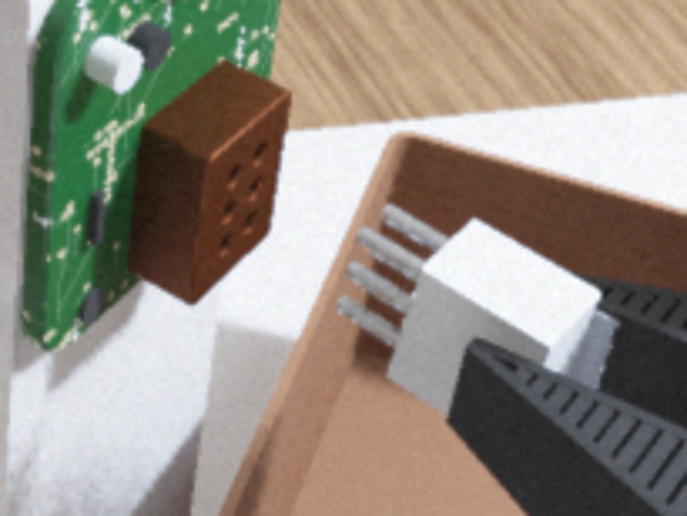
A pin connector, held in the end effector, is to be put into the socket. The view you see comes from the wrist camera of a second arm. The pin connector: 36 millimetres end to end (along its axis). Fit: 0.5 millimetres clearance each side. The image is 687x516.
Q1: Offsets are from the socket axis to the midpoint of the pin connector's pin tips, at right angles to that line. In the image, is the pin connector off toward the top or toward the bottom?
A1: Top
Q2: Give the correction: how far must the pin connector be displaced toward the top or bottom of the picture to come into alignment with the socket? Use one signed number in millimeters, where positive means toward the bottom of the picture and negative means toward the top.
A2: +1 mm
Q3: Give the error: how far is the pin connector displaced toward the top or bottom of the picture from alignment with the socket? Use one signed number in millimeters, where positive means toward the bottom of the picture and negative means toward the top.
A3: -1 mm
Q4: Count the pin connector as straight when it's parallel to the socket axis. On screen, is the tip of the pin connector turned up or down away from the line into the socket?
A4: up
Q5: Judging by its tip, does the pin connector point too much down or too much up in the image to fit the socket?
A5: up
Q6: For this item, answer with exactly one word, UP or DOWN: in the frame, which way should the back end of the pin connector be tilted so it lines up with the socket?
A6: UP
